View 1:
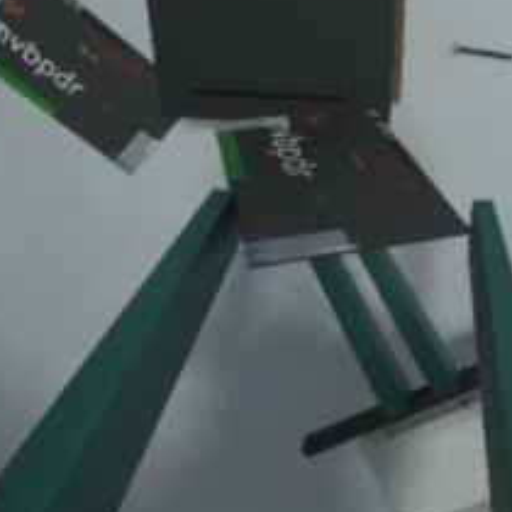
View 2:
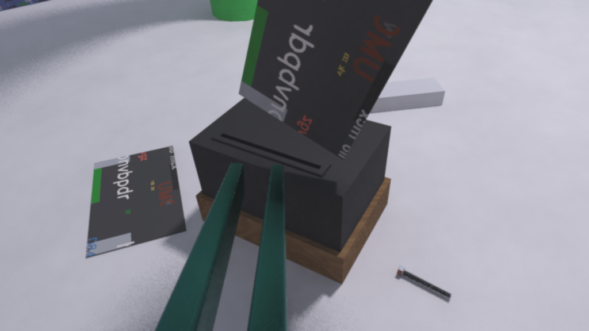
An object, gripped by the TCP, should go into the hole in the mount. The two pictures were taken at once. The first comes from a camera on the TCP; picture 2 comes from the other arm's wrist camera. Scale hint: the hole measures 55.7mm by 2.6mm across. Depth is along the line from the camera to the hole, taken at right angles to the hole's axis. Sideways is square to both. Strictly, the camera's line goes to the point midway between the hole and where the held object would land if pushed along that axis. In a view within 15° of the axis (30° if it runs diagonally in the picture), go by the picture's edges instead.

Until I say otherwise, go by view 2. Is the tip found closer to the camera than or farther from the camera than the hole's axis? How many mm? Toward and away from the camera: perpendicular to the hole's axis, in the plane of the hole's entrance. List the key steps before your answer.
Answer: View 2: tip at [290, 125], hole at [267, 150]
View 1: tip at [296, 116], hole at [267, 95]
Let g be the gap along the axis, d the offset away from view 2's camera, and s the offset to the right in view 2
s ≈ 10.9 mm
In view 2 it looks 9.3 mm out along the axis: 0.79 g + 0.61 d - 0.02 s = 9.3
In view 1 it looks 11.4 mm across the axis (right is positive): -0.92 d + 0.39 s = 11.4
Solving: g = 18.0 mm, d = -7.8 mm
Answer: 7.8 mm closer

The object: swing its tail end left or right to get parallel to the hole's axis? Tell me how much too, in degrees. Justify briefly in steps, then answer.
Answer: Tip at [290, 125]
50 mm back along its center line: [327, 23]
If it were straight, that would be at [282, 6]
The difference has a component of 41.8 px right
At about 2.93 px/mm, that's 41.8 / 2.93 = 14.3 mm
Its tail end leans asin(14.3 / 50) = 17° that way, so its tip points left
Answer: 17 deg left

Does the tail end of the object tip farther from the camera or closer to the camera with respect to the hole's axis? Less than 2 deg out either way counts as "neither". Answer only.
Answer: Closer

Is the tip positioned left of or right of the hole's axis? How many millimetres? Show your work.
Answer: Tip at [290, 125], hole at [267, 150]
Gap along the axis ≈ 17.9 mm
Pushed straight in, it lands at [292, 158]
Its miss has a component of 23.5 px right
Scale that way ≈ 2.16 px/mm
Offset = 23.5 / 2.16 = 10.9 mm
Answer: 10.9 mm right
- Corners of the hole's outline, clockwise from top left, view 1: [190, 87], [345, 96], [345, 103], [191, 94]
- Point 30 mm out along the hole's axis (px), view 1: [248, 127]
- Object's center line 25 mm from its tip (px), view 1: [311, 145]
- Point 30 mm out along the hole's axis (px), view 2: [261, 94]
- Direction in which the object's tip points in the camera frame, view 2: [-0.26, 0.61, 0.75]
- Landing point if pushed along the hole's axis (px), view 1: [305, 98]

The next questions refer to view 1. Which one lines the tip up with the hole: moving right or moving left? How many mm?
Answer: 11.8 mm left

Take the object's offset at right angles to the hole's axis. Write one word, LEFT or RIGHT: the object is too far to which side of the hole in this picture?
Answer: RIGHT
